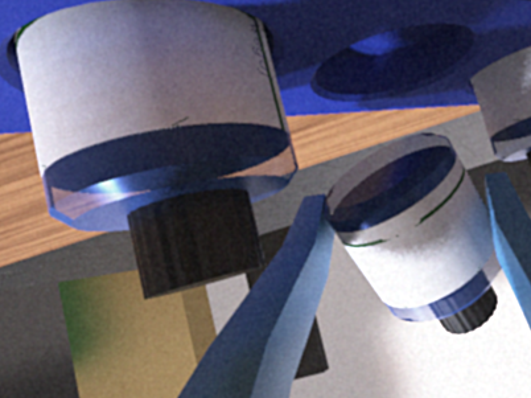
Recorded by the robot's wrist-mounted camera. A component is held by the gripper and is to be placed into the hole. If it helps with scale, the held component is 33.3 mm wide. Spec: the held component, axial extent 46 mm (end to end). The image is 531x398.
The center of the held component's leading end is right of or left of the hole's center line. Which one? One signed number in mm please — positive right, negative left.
-9.6
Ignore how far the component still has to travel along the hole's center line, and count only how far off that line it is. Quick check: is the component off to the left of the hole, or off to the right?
It's off to the left.
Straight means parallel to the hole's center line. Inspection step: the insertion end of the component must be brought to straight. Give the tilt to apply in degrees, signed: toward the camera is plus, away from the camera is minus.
-28°
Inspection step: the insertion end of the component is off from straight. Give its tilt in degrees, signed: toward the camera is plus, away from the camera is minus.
28°
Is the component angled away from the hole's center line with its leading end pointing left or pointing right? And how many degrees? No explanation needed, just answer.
Left, 14°
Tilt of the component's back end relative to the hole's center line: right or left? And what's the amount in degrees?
Right, 14°
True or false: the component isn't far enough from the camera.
False
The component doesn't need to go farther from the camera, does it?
No, it doesn't.
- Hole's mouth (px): (397, 67)
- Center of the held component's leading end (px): (381, 167)
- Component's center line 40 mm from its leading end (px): (459, 293)
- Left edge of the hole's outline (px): (318, 89)
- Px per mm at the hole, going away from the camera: 1.6
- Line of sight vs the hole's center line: 70°
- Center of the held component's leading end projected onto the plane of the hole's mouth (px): (359, 89)
